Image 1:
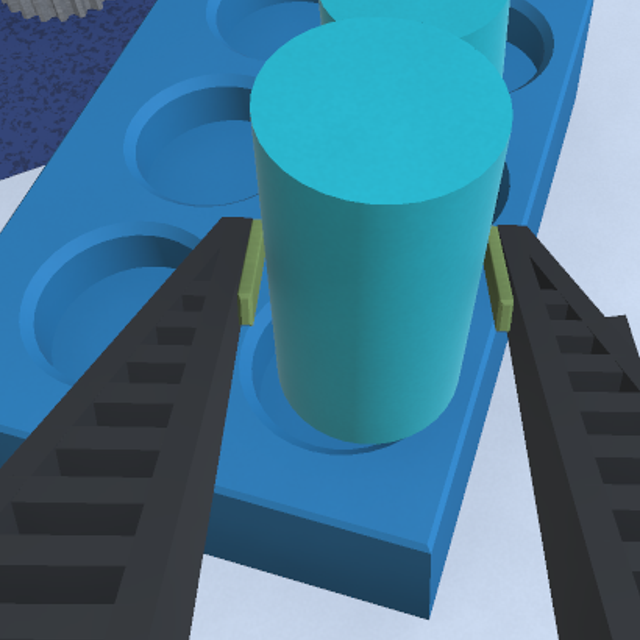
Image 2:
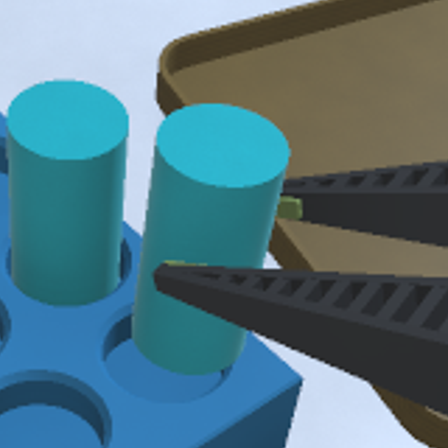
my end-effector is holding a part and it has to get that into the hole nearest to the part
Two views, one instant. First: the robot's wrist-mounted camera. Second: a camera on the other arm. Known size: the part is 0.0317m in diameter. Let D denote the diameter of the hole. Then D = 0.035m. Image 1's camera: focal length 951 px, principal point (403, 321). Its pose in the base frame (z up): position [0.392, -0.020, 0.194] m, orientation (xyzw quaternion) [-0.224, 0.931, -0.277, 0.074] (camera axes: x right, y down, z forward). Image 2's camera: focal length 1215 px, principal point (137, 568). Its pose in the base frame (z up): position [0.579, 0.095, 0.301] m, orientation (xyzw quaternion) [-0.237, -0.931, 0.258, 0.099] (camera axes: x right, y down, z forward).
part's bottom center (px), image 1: (369, 361)
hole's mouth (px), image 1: (346, 357)
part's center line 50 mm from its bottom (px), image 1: (379, 165)
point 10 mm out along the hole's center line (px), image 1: (342, 327)
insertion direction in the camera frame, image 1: [0.01, 0.55, 0.84]
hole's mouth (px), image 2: (164, 349)
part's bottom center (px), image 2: (188, 333)
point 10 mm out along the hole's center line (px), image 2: (167, 324)
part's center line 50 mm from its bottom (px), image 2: (215, 182)
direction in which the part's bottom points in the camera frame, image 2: [-0.10, 0.57, 0.81]
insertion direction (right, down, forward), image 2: [-0.06, 0.53, 0.85]
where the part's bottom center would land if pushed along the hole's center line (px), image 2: (186, 346)
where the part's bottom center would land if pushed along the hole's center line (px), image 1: (370, 377)
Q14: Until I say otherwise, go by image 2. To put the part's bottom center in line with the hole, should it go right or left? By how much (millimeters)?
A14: left, 6 mm
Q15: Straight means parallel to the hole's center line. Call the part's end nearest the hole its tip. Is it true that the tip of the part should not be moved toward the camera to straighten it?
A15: Yes
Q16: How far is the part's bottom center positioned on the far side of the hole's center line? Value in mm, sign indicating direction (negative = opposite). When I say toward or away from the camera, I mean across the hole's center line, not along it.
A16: 2
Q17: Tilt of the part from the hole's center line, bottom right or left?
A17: left
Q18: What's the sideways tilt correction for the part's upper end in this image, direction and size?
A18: Left, 2°
